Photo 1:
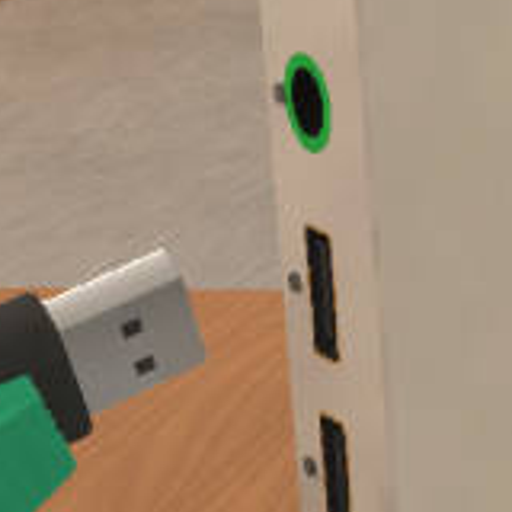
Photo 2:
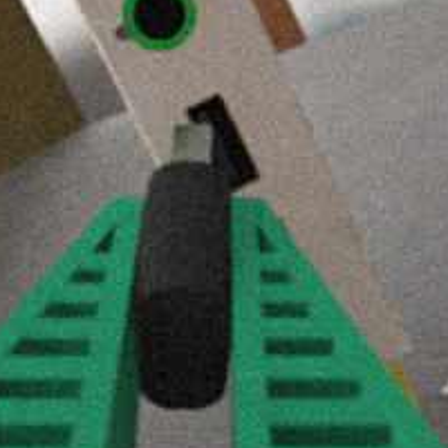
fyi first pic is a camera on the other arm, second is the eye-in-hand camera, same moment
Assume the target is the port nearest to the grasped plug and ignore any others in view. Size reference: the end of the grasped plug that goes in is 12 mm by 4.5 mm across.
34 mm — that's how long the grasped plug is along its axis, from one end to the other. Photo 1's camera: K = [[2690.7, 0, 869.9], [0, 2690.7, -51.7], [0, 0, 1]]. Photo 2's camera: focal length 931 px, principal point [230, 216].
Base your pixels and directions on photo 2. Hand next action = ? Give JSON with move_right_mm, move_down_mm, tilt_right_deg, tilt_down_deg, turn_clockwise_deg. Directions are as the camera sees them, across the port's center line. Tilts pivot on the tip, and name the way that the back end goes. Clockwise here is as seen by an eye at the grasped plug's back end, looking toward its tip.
{"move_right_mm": 4.2, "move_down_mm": -1.3, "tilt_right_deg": 3, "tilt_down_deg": -19, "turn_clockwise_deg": -25}
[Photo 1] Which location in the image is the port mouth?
[322, 294]
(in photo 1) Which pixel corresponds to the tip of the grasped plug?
[187, 304]
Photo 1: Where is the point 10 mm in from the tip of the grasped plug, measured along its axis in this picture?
[85, 351]
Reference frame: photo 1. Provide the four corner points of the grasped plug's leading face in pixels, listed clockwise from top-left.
[164, 246], [182, 277], [210, 361], [192, 331]
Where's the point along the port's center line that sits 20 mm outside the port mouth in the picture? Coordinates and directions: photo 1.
[121, 343]
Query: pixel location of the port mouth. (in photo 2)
[222, 144]
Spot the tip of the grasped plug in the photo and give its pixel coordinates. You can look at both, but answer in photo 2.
[193, 168]
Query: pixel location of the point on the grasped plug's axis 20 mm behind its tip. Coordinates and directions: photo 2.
[187, 263]
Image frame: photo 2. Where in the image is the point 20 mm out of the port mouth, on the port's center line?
[232, 168]
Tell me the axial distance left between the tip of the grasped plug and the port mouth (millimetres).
11.6
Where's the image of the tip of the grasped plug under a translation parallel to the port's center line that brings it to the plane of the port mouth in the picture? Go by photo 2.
[191, 154]
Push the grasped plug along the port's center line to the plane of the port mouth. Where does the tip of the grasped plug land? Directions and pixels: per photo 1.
[300, 278]
